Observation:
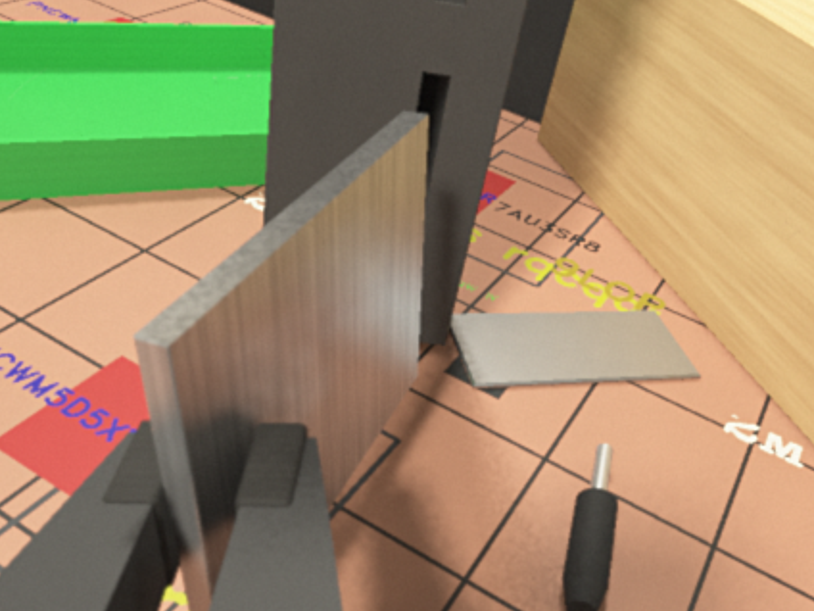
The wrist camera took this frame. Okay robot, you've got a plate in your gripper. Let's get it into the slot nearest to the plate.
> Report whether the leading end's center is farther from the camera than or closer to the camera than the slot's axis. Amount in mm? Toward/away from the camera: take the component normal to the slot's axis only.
Closer, 1.8 mm
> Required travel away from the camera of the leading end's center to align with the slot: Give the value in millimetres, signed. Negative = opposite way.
+1.8
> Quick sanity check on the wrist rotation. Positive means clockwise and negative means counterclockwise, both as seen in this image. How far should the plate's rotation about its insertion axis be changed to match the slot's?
8°
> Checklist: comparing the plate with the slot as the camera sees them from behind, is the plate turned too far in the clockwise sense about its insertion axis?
No
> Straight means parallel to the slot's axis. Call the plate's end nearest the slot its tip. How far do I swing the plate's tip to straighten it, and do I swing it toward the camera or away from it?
4°, toward the camera
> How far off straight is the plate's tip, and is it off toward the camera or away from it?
4°, away from the camera
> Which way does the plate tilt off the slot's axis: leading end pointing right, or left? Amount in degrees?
Right, 21°
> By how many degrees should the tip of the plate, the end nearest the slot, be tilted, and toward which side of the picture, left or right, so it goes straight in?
21° to the left
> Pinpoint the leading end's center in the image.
(411, 256)
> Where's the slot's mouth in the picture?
(413, 204)
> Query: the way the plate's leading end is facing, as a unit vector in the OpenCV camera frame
[0.37, -0.54, 0.76]
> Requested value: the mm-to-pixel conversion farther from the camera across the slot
4.0
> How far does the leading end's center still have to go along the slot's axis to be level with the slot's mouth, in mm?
23.6 mm
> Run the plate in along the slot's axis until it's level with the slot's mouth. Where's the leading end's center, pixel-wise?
(414, 197)
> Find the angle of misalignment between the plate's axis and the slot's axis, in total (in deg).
21°
